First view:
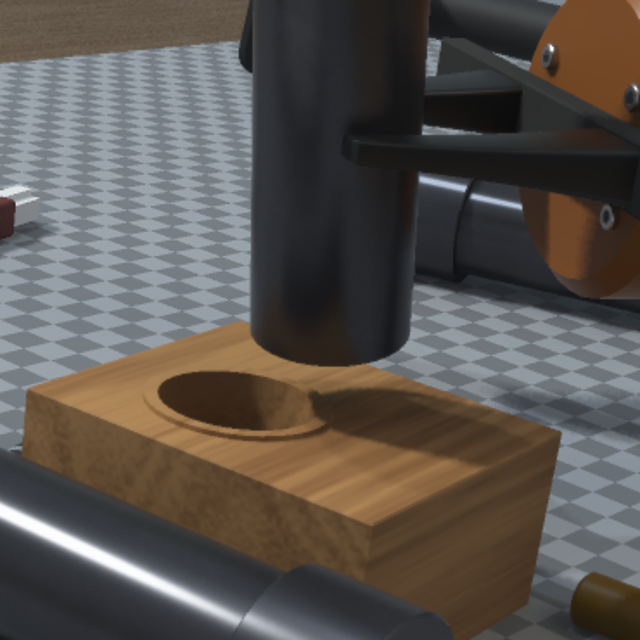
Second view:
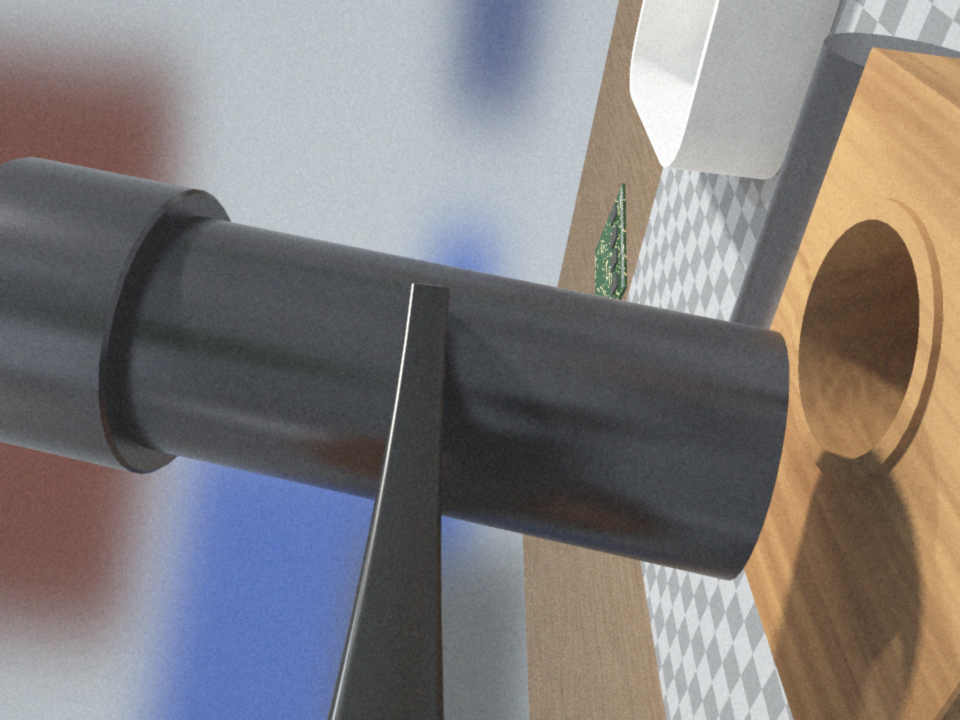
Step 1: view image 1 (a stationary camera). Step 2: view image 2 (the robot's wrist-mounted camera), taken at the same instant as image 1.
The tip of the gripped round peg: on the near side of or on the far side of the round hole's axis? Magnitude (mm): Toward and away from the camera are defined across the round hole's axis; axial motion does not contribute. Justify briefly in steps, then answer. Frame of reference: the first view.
The first view: tip at [329, 328], round hole at [238, 399]
The second view: tip at [748, 454], round hole at [850, 339]
Let g be the gap along the axis, d the offset away from the first view's camera, and s the offset to the right in the first view
s ≈ 15.5 mm
In the first view it looks 15.7 mm out along the axis: 0.94 g + 0.35 d - 0.01 s = 15.7
In the second view it looks 9.7 mm out along the axis: 0.89 g - 0.45 d - 0.02 s = 9.7
Solving: g = 14.5 mm, d = 6.4 mm
So: 6.4 mm to the far side

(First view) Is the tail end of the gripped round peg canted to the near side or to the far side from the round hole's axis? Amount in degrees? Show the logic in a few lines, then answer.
If it were straight, the gripped round peg would be seen about 72° from end-on
It's seen about 63° from end-on
Its tail end leans 72 - 63 = 9° to the near side, so its tip points to the far side
So: 9° to the near side

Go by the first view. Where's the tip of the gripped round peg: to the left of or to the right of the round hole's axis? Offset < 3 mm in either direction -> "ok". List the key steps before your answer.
Tip at [329, 328], round hole at [238, 399]
Gap along the axis ≈ 14.4 mm
Pushed straight in, it lands at [319, 398]
Its miss has a component of 80.5 px right
Scale that way ≈ 5.19 px/mm
Offset = 80.5 / 5.19 = 15.5 mm
So: right

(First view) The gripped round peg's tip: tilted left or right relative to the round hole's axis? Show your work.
Tip at [329, 328]
50 mm back along its center line: [338, 77]
If it were straight, that would be at [367, 67]
The difference has a component of 28.1 px left
At about 5.59 px/mm, that's 28.1 / 5.59 = 5.0 mm
Its tail end leans asin(5.0 / 50) = 6° that way, so its tip points right
So: right
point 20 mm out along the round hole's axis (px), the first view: [250, 300]
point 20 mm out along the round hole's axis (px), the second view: [700, 323]
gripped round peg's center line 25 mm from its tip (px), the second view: [546, 411]
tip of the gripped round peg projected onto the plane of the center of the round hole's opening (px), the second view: [862, 465]

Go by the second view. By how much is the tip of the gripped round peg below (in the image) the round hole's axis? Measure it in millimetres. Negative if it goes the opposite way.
+15.6

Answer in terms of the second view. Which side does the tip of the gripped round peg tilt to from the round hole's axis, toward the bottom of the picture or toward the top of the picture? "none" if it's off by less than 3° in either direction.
down

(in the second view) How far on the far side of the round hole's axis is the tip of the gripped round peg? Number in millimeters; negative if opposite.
-6.1

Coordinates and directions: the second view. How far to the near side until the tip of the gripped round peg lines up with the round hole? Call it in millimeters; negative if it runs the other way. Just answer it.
-6.1
